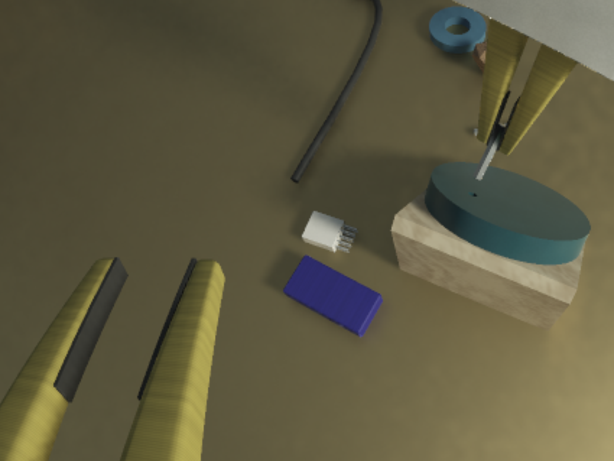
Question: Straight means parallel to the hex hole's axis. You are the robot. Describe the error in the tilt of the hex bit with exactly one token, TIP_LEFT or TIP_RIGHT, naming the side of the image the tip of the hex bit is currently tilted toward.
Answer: TIP_LEFT
